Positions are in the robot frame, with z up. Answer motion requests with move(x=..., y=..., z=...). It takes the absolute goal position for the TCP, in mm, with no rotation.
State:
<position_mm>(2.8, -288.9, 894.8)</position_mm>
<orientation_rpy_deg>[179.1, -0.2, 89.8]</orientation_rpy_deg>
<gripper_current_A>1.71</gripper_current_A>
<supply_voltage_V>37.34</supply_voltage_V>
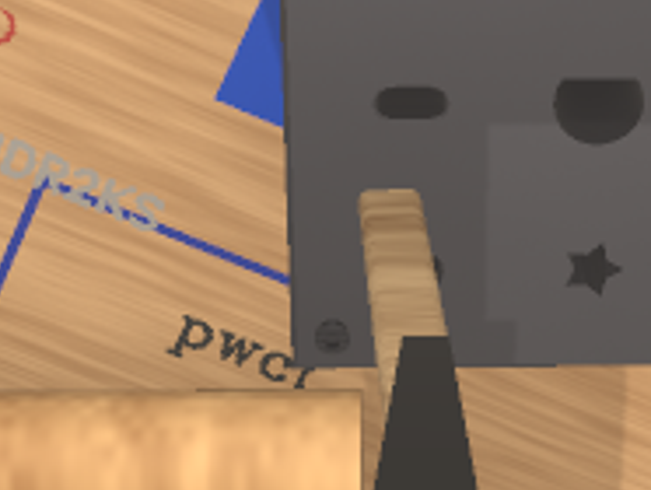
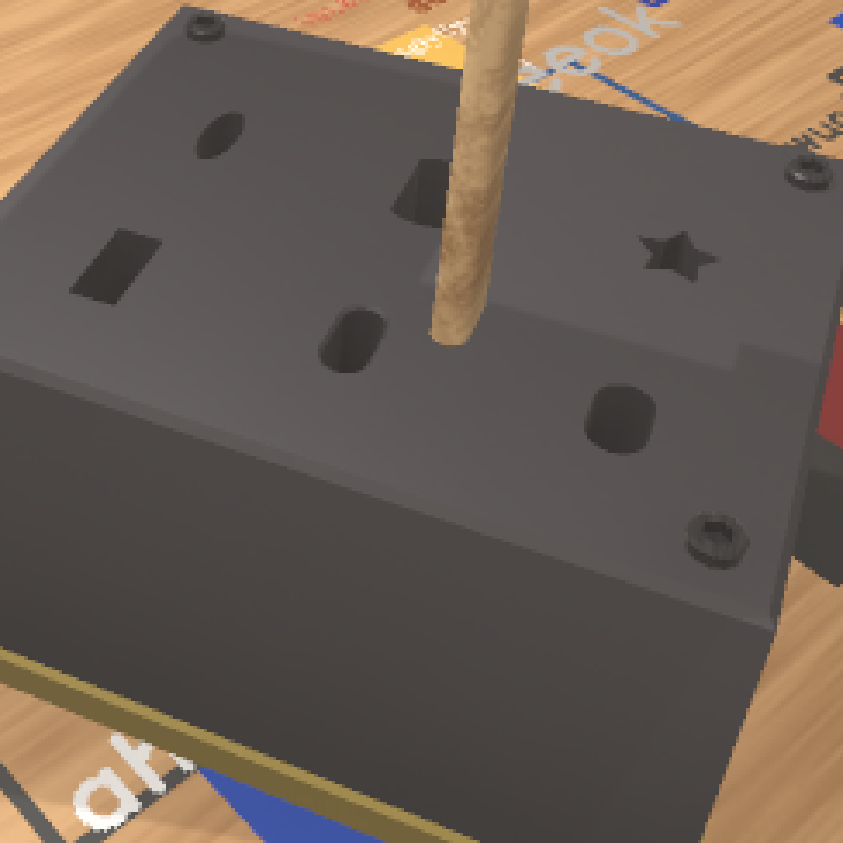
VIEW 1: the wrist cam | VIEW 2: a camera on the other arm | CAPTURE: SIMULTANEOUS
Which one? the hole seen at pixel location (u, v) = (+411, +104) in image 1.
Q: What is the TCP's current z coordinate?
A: 894.8
